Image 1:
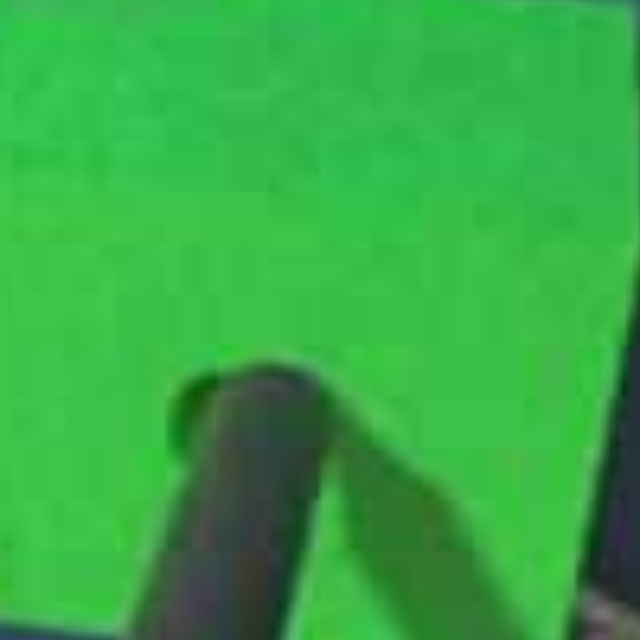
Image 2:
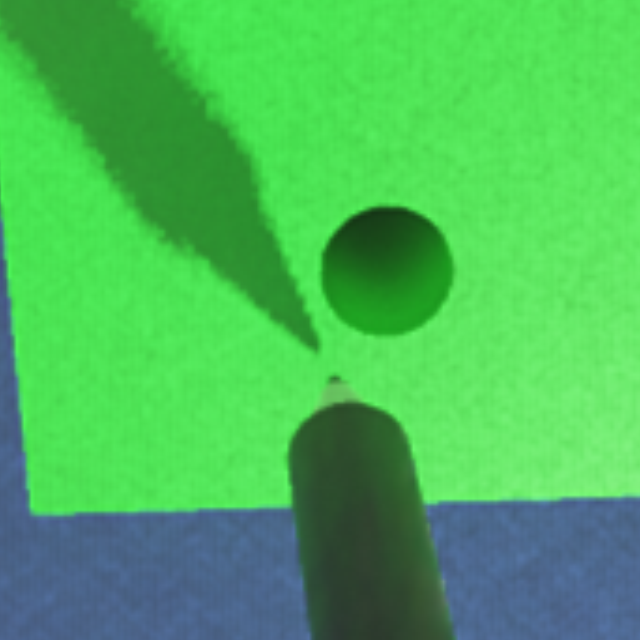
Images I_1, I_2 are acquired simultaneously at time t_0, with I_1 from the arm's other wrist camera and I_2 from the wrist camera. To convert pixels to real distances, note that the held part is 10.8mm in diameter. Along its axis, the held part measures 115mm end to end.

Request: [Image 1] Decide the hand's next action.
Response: Swing the held part's tail end 4.4° away from the camera, pivoting on its leading end. Move the held part 3.4 mm left and 9.7 mm away from the camera. Then slide it straight in.
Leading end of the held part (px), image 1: (290,357)
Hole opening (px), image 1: (230,430)
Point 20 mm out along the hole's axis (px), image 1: (197,539)
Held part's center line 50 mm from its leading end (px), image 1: (211,621)
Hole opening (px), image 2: (386,272)
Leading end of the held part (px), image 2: (334,379)
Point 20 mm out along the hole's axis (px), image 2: (413,360)
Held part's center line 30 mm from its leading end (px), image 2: (367,557)
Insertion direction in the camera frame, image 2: [-0.15, -0.57, 0.80]
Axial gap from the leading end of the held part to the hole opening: 2.1 mm
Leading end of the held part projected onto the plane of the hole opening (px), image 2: (332,370)
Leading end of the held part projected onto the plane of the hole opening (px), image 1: (292,347)
